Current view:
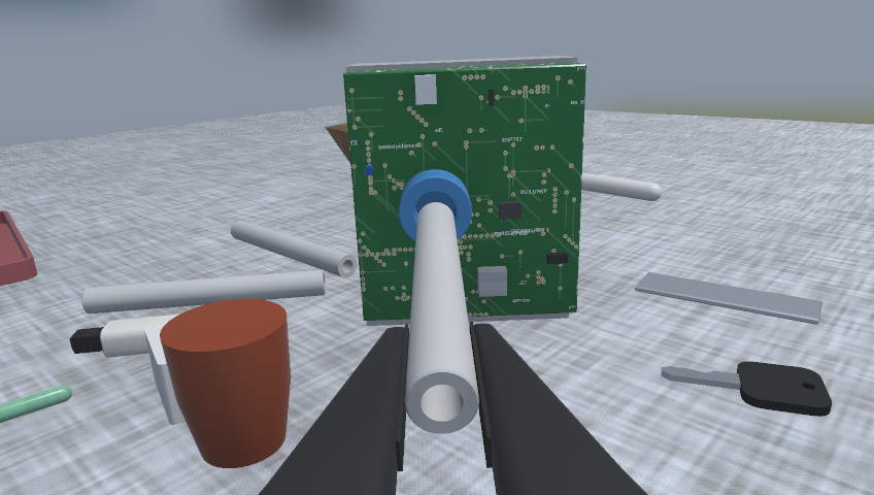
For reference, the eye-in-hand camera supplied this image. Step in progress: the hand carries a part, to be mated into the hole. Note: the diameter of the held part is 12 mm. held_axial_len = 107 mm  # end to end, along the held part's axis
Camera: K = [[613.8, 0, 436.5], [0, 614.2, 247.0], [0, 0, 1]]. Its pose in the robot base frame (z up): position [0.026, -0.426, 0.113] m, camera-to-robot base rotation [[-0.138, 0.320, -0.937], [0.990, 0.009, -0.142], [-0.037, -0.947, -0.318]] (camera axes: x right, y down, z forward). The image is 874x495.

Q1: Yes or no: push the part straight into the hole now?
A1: Yes. It's lined up and straight, so guide it straight in.
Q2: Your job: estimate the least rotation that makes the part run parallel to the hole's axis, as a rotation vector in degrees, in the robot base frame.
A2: [0, 0, 0]
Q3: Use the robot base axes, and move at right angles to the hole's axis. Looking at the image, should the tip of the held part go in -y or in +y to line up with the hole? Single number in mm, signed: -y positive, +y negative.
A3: 0
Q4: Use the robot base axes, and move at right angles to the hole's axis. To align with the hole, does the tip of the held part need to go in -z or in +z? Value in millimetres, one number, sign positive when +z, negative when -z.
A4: 0
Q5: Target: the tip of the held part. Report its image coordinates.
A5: [435, 220]
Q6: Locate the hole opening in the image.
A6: [435, 212]
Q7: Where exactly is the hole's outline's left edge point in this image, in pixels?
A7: [415, 213]
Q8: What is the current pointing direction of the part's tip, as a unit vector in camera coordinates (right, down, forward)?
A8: [-0.01, -0.32, 0.95]
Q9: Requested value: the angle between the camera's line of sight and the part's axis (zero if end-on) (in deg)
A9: 16
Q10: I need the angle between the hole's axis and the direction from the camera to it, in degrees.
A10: 15
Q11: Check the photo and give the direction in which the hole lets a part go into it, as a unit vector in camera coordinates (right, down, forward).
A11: [-0.01, -0.32, 0.95]
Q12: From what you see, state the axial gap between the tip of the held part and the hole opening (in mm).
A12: 9
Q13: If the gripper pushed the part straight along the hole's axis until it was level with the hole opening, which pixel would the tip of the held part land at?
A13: [435, 212]
